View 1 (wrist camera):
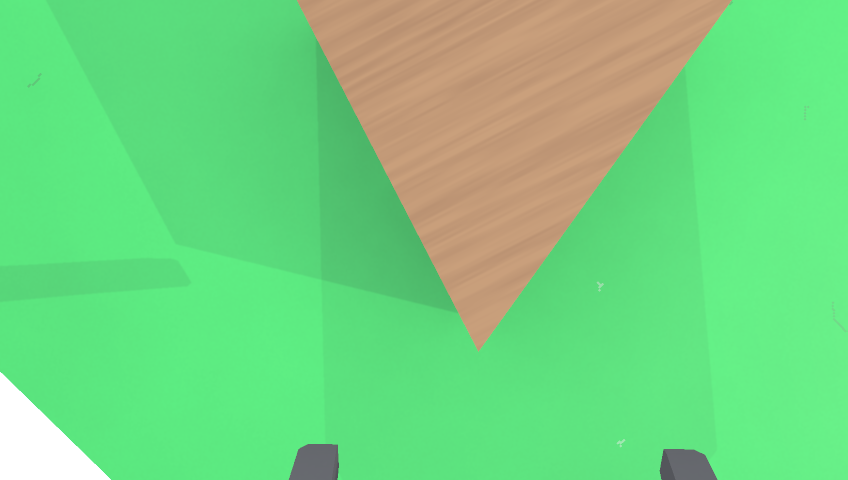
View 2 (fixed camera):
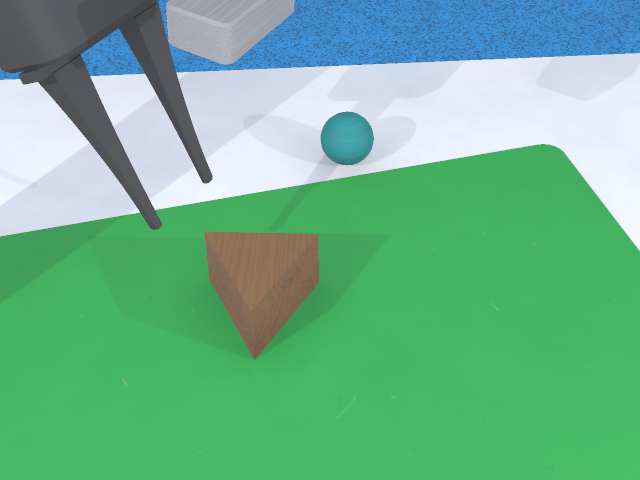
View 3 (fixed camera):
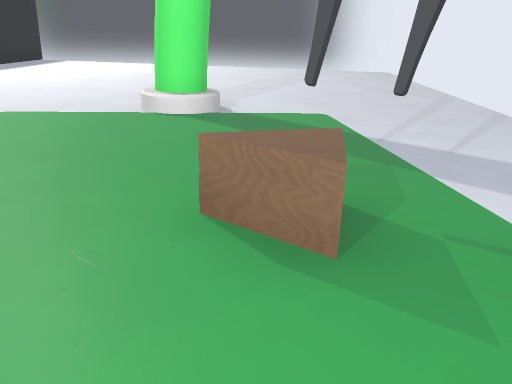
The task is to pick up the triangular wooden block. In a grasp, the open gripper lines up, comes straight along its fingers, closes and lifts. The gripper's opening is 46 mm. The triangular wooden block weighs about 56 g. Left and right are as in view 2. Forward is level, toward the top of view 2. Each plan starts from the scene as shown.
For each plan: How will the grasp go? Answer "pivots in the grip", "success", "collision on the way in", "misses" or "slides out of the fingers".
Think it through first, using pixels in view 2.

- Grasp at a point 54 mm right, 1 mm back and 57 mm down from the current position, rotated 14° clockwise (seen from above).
Open fingertips: (250, 292) and (303, 257)
Their height above the table: 1 mm
Way in: a finger hits the triangular wooden block at (221, 232).
Answer: collision on the way in

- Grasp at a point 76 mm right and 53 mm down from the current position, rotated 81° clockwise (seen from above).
Open fingertips: (278, 260) and (346, 278)
Their height above the table: 5 mm
Way in: clear.
Between the pads: nothing. They close 3 mm to the side of it.
Answer: misses
